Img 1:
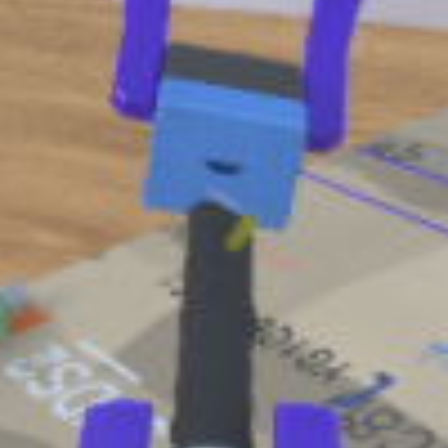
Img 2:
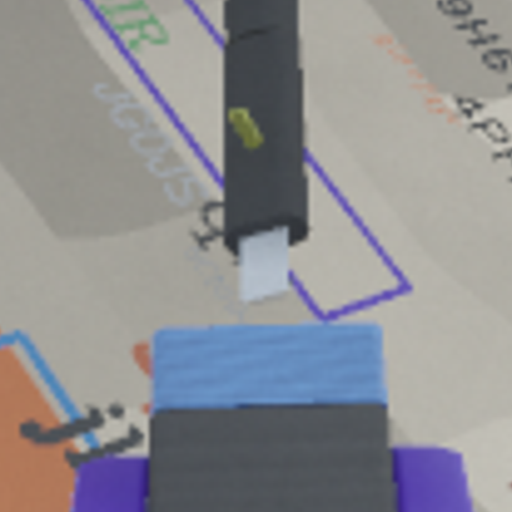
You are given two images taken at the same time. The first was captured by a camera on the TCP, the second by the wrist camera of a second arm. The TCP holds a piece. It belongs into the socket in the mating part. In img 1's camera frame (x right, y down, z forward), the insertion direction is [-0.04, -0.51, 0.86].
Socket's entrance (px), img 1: (223, 168)
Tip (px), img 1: (222, 197)
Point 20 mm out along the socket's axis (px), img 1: (221, 235)
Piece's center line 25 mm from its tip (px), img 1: (218, 290)
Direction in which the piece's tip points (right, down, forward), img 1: [-0.04, -0.51, 0.86]
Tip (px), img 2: (268, 298)
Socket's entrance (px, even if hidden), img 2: (269, 376)
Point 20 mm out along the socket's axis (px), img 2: (265, 215)
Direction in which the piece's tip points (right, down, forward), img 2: [0.06, 0.81, -0.59]
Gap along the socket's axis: 9.2 mm
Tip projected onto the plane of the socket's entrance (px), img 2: (270, 375)
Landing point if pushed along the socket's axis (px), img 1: (223, 168)
